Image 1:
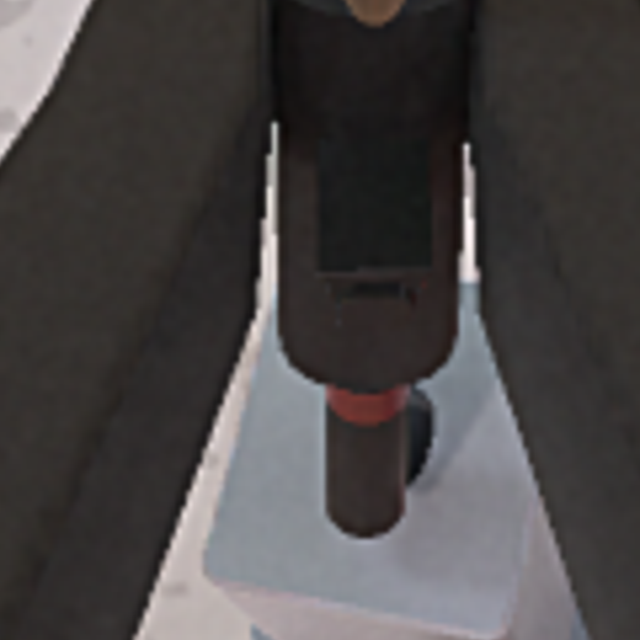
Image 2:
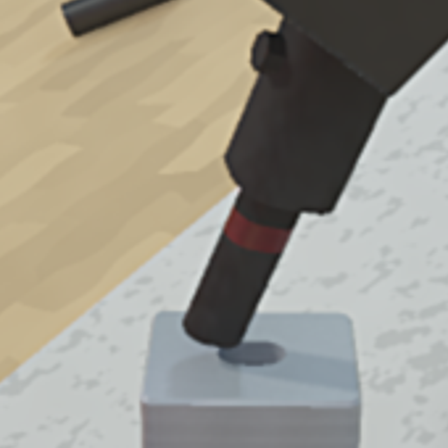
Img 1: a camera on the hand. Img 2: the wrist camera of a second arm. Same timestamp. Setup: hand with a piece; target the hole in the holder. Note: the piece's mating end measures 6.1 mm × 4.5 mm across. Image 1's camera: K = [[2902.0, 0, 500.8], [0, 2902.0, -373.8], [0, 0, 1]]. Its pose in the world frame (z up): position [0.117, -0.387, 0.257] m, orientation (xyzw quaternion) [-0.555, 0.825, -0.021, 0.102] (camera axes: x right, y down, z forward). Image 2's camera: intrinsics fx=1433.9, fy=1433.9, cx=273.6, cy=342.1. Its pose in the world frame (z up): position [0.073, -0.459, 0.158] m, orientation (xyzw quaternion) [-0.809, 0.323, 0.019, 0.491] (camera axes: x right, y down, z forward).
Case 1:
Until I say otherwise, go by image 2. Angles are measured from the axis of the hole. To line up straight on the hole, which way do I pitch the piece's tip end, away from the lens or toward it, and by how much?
Toward the lens, 7.7°
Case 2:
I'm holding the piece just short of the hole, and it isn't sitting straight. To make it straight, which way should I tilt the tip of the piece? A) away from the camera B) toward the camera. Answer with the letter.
B
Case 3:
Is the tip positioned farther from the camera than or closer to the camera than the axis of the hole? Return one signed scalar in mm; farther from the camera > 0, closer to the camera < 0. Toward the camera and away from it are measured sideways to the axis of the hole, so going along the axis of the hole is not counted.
0.1
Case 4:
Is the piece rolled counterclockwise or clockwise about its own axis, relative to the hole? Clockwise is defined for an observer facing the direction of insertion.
counterclockwise
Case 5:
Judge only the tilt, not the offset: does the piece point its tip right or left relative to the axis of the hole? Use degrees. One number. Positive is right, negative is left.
-20.6
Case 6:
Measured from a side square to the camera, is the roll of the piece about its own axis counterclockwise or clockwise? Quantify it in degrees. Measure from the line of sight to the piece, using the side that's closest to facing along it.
counterclockwise, 27.4°
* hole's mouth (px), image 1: [389, 436]
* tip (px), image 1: [365, 492]
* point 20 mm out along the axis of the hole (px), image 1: [312, 329]
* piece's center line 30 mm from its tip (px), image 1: [370, 146]
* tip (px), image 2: [211, 332]
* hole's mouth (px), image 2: [251, 353]
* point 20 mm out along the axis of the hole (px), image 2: [254, 149]
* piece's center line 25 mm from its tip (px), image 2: [315, 102]
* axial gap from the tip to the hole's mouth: 2.0 mm
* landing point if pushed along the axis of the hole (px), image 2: [211, 352]
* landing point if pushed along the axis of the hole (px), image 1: [372, 502]
